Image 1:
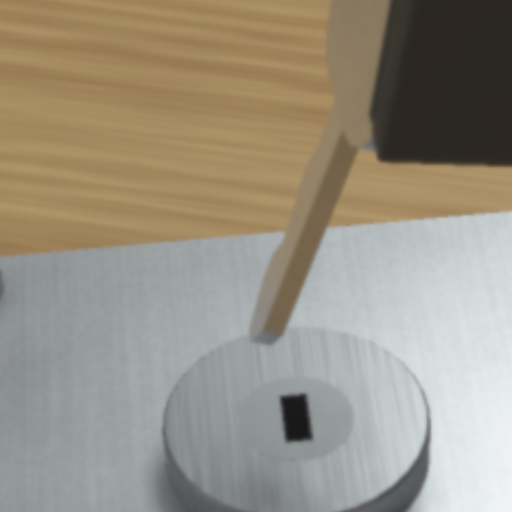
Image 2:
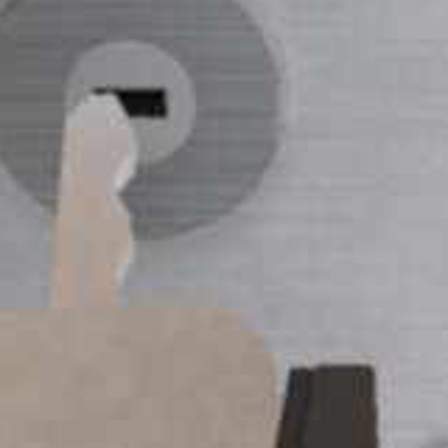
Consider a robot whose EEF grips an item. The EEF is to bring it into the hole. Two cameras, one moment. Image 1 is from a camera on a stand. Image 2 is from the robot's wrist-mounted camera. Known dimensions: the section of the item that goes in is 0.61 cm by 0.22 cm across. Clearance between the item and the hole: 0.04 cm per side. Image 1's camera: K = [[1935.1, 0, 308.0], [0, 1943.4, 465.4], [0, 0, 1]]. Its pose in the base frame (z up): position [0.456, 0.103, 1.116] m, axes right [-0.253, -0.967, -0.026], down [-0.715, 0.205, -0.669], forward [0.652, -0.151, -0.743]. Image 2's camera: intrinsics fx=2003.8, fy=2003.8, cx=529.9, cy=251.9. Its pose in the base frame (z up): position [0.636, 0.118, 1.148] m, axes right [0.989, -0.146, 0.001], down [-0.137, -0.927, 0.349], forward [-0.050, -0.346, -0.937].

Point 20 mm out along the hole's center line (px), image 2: (86, 169)

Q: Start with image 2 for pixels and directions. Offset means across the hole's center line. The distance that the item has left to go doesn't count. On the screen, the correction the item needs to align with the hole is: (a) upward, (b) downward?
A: (b) downward

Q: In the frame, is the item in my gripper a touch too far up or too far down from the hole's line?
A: up
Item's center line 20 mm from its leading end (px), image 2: (96, 258)
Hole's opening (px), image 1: (296, 418)
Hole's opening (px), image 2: (130, 103)

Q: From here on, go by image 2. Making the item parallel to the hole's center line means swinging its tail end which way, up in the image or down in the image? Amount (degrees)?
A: 21 deg up

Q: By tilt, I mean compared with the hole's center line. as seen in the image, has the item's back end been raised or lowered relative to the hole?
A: it's been lowered.
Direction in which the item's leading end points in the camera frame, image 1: [-0.33, 0.74, 0.58]
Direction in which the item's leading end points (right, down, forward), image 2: [-0.12, -0.67, 0.74]
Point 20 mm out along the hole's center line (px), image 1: (290, 276)
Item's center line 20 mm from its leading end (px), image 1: (326, 171)
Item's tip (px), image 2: (104, 104)
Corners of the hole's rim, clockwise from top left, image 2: (93, 87), (166, 88), (168, 118), (95, 117)
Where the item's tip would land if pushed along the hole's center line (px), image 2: (129, 68)
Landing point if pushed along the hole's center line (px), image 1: (264, 419)
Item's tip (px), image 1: (259, 338)

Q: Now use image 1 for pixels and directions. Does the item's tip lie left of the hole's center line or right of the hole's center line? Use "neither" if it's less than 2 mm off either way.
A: Left

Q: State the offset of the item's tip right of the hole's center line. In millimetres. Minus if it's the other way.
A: -3
